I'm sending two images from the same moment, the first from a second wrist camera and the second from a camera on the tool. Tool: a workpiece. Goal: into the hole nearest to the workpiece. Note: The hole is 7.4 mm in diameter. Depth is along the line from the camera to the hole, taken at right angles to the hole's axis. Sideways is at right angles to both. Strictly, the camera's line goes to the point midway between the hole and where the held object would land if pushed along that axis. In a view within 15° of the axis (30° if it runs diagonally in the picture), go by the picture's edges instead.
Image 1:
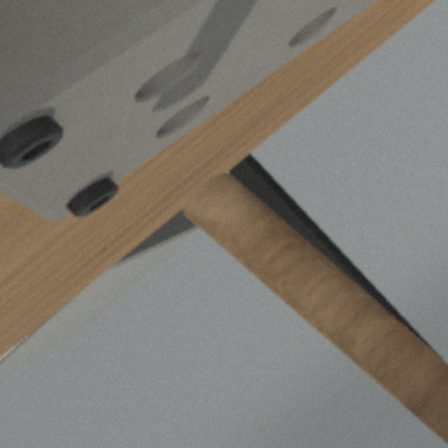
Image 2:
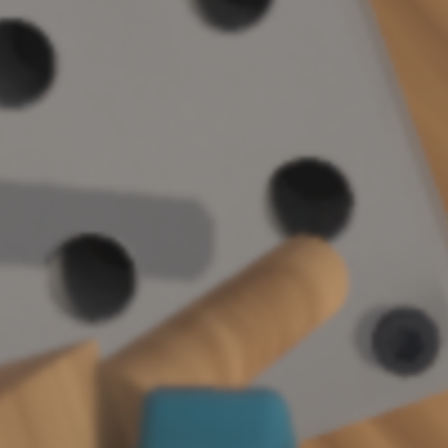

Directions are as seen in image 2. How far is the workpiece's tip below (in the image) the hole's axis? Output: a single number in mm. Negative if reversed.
+4.5
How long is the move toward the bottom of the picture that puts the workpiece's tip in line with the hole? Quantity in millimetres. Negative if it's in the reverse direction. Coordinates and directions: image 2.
-4.5
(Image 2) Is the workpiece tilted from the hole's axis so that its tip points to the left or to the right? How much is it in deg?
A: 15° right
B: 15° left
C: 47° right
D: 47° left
A
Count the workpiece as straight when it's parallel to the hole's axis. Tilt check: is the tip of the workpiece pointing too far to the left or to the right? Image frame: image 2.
right
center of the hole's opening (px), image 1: [185, 116]
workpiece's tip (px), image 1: [208, 195]
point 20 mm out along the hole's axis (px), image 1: [305, 243]
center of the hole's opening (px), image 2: [307, 201]
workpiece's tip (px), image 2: [305, 279]
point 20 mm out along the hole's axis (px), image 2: [294, 251]
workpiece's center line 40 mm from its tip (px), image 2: [104, 427]
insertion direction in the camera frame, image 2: [-0.03, -0.10, 0.99]
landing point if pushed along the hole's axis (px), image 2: [310, 256]
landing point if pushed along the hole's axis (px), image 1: [152, 136]
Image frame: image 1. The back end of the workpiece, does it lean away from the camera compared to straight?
No
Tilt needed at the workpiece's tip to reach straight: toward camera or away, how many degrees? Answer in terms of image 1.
Toward, 14°
